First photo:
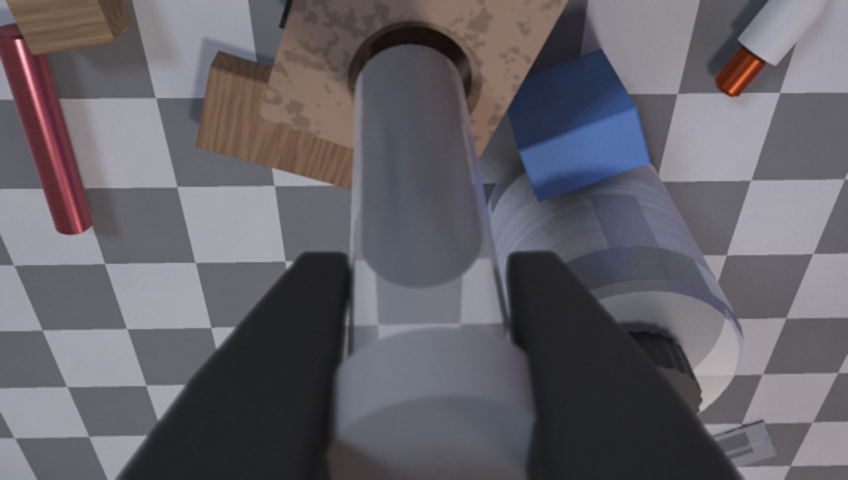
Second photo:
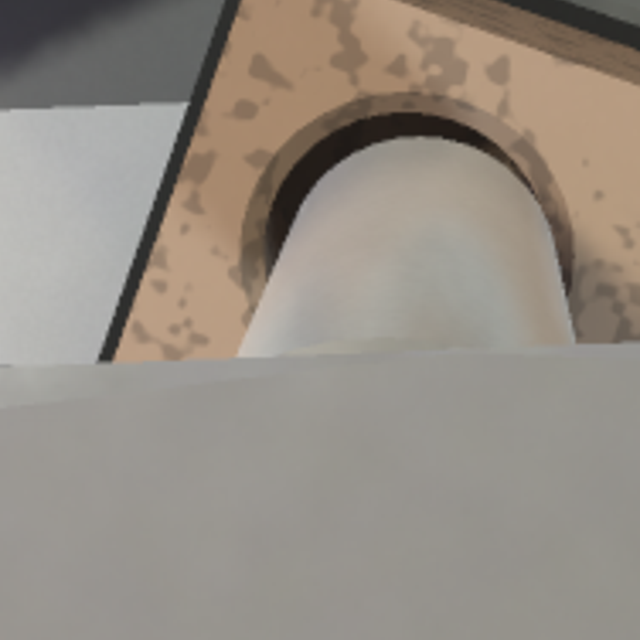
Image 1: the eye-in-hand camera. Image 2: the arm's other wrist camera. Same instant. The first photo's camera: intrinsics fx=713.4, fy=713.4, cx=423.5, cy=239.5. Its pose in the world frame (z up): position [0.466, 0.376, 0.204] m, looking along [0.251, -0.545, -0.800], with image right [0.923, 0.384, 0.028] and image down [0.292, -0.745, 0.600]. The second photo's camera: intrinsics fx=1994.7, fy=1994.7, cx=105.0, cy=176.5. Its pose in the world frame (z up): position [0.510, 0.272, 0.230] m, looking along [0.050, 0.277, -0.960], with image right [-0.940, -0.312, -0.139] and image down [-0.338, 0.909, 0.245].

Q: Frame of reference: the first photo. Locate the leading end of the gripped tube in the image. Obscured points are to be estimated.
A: [409, 92]
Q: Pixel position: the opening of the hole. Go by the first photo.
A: [414, 85]
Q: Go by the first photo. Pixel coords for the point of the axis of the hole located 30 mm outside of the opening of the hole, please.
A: [412, 167]
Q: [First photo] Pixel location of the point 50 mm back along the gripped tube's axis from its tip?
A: [422, 256]
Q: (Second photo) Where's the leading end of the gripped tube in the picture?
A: [420, 266]
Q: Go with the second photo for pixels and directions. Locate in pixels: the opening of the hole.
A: [405, 256]
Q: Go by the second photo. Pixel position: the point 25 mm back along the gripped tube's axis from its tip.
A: [412, 340]
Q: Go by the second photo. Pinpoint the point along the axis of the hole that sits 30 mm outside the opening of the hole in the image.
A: [419, 346]
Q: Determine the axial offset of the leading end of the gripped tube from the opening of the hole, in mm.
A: 3.5 mm
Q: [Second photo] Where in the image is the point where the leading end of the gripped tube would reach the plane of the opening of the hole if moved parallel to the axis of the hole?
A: [418, 257]
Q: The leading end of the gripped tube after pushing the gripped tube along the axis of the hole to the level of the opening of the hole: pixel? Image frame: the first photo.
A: [409, 84]
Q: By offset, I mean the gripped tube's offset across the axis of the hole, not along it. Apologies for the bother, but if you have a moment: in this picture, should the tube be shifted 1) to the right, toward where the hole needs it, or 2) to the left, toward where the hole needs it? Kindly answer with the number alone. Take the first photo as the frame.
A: 1
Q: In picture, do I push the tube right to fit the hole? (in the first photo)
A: Yes
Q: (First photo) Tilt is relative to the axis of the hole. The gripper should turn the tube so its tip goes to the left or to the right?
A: So the tip goes to the right.
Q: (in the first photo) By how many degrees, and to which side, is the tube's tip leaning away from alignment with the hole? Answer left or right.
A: 3.4 degrees, left
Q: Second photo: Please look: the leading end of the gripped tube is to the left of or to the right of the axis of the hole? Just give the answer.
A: Right
